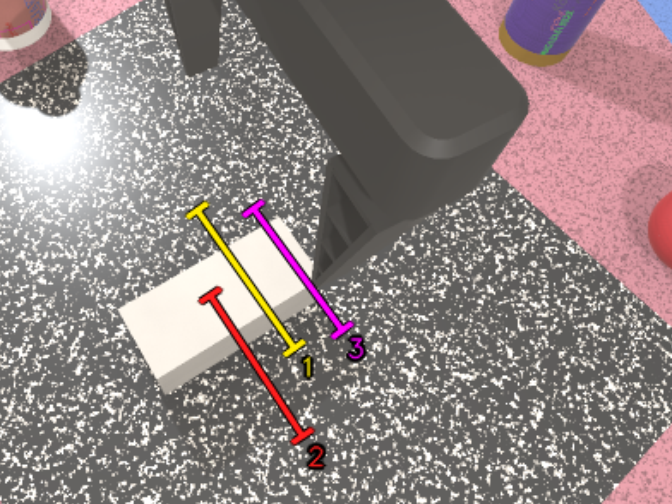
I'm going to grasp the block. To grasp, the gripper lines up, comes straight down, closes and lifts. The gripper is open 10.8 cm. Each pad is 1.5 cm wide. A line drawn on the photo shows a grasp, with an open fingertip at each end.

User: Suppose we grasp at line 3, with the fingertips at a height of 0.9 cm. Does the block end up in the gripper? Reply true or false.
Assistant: true
